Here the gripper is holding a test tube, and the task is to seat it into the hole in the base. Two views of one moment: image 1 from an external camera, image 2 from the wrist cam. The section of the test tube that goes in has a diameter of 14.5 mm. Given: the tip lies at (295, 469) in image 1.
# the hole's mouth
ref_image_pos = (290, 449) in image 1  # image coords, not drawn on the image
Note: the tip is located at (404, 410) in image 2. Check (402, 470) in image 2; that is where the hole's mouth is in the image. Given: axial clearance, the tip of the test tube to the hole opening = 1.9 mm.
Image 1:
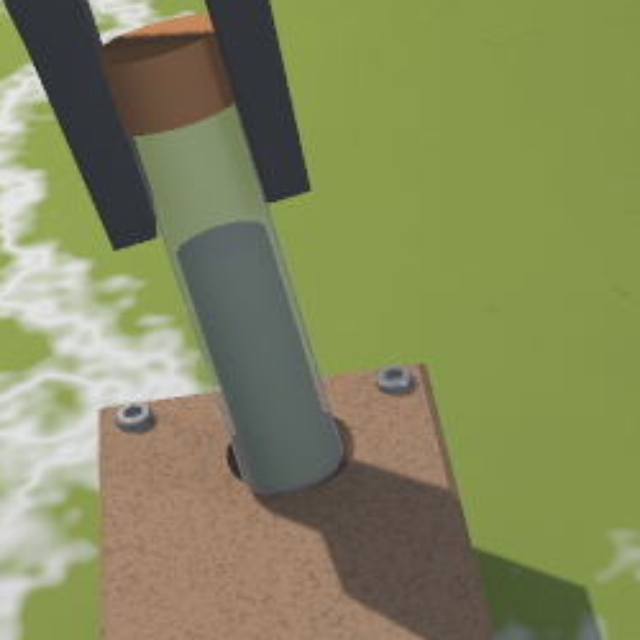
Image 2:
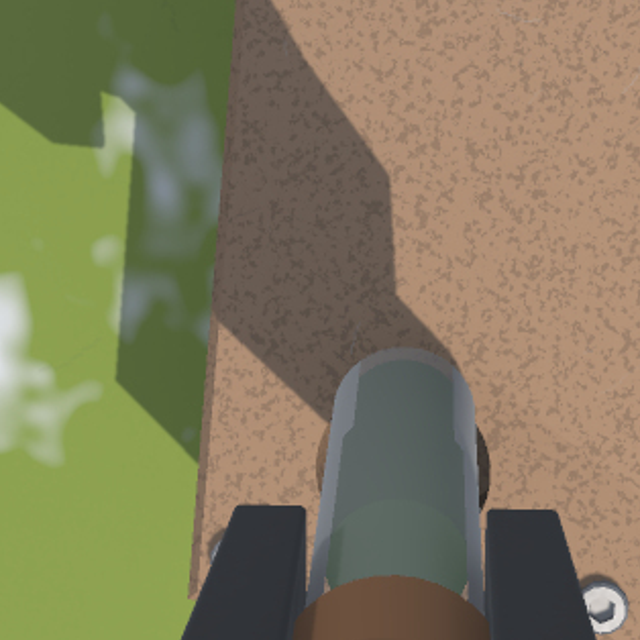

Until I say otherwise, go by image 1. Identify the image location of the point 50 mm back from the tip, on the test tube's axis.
(190, 143)
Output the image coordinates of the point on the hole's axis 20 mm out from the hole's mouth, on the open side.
(276, 338)
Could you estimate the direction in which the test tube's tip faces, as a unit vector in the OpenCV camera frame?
[0.25, 0.89, 0.37]
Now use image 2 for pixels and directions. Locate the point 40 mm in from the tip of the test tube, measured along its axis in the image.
(395, 587)
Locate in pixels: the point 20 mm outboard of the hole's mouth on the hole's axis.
(368, 508)
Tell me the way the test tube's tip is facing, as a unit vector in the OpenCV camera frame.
[0.00, -0.34, 0.94]
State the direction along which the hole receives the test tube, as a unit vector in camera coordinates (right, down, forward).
[0.14, -0.11, 0.98]
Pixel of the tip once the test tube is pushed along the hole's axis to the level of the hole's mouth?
(407, 407)
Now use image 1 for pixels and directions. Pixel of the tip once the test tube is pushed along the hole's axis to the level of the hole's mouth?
(296, 479)
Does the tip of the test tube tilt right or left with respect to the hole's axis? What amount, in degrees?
Right, 9°
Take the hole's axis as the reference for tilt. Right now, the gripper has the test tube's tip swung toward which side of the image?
Right
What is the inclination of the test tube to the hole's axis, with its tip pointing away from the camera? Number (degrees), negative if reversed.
-12
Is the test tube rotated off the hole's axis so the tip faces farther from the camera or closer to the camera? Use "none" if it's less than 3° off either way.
Closer
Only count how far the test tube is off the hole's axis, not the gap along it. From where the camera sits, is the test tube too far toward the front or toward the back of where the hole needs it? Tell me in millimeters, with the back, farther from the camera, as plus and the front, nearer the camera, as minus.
-7 mm
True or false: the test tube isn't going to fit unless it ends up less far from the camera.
False
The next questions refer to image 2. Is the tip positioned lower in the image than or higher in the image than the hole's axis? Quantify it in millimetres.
Higher, 7 mm
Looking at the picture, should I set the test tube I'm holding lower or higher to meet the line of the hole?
lower
